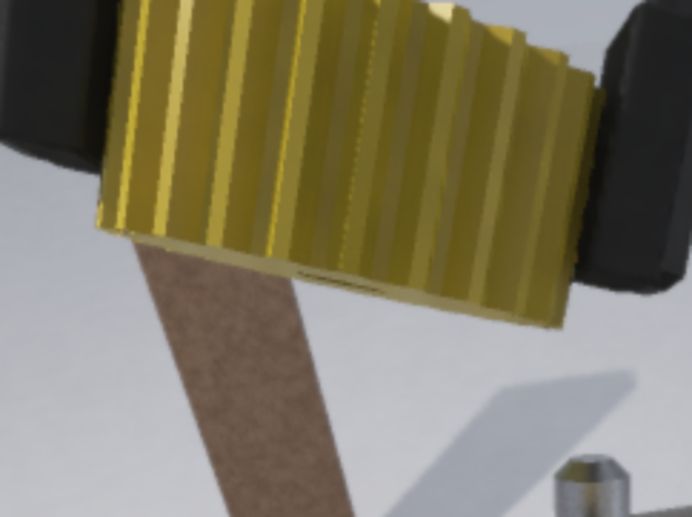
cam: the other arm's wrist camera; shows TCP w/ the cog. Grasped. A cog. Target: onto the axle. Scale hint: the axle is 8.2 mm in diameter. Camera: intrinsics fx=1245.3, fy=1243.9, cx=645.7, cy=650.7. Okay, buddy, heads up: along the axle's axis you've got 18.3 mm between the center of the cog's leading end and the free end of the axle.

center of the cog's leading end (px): (340, 282)
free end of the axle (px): (591, 458)
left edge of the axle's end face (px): (569, 458)
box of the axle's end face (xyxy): [569, 454, 612, 462]
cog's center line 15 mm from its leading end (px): (364, 123)
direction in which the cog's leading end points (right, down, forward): [-0.20, 0.96, 0.20]
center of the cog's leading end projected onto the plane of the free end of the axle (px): (357, 467)
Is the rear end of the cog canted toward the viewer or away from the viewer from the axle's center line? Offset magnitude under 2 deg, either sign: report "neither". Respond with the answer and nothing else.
away
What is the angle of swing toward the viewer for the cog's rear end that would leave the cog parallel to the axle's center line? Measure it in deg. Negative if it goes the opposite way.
6
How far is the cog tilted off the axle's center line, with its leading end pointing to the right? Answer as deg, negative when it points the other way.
-13
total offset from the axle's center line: 24.2 mm
